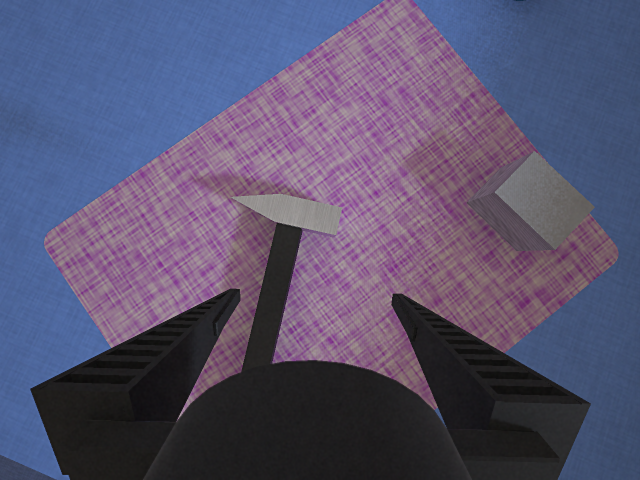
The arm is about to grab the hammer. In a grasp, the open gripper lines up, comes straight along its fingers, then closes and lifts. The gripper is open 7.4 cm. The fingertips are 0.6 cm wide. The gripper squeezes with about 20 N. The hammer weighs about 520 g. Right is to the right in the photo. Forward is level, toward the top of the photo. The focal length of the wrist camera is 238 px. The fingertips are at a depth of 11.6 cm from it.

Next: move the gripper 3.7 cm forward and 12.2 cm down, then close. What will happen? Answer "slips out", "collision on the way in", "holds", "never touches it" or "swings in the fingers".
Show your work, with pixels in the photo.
Open fingertips: [280, 238] and [353, 240]
Their height above the table: 0.5 cm
Way in: a finger hits the hammer at [275, 245].
Answer: collision on the way in
